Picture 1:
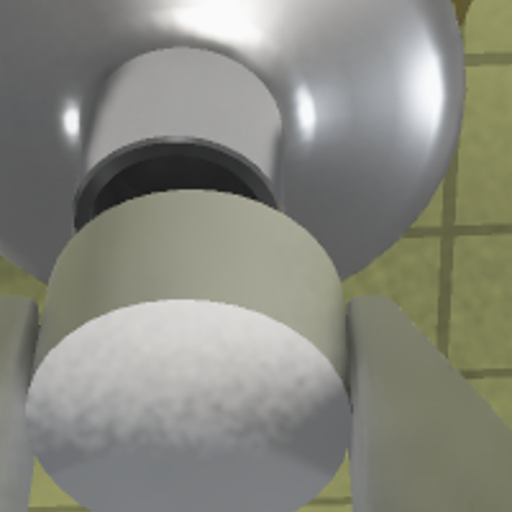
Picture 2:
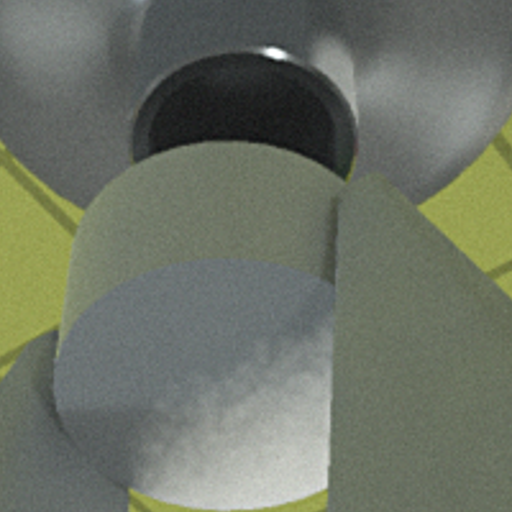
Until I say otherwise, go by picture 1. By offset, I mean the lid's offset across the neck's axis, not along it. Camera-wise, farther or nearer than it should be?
Nearer
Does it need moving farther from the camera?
Yes.
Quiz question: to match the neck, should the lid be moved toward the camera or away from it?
Away from it
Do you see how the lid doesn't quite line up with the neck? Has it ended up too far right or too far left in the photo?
It's ended up too far right.
